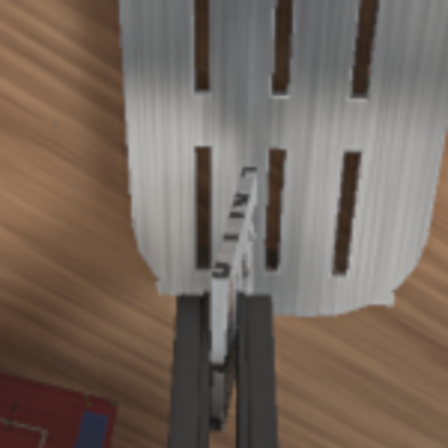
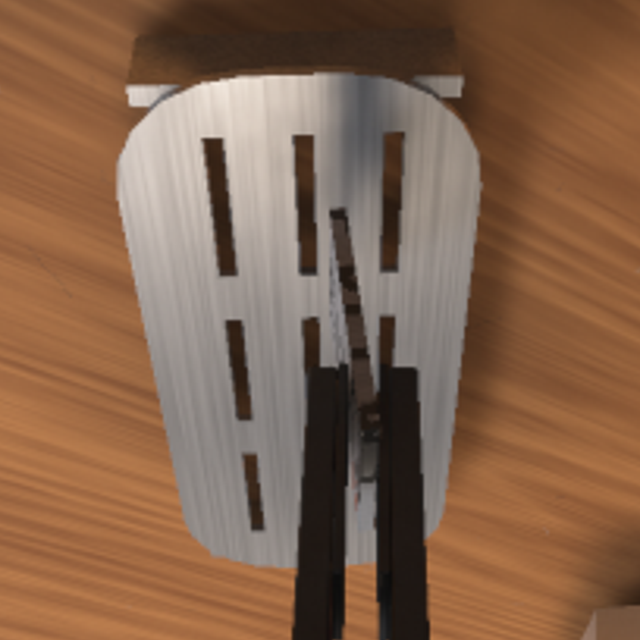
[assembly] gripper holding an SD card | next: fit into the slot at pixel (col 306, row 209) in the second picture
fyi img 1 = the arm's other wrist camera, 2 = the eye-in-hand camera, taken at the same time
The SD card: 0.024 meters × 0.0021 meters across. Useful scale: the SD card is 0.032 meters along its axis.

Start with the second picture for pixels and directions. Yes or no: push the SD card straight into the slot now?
No. Tilt the SD card's rear end 4° left and 7° towards the camera, pivoting on its leading end. Shift the SD card 3.8 mm left and 2.3 mm towards the camera. Then slide it straight in.
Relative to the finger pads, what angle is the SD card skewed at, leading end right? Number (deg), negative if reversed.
-8
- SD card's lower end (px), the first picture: (247, 236)
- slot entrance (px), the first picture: (273, 214)
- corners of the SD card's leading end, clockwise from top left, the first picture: (243, 164), (257, 165), (251, 302), (238, 301)
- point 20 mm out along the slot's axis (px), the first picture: (270, 292)
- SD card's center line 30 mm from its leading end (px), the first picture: (220, 349)
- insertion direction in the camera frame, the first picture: [0.09, -0.62, 0.78]
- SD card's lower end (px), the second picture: (337, 269)
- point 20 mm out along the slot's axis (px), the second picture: (308, 316)
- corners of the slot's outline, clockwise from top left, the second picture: (293, 136), (313, 135), (317, 274), (300, 275)
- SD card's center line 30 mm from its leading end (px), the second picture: (366, 469)
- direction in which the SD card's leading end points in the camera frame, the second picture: [-0.10, -0.81, 0.58]
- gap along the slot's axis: 9.5 mm
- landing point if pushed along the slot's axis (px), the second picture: (335, 221)
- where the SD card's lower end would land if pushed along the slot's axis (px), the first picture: (250, 202)
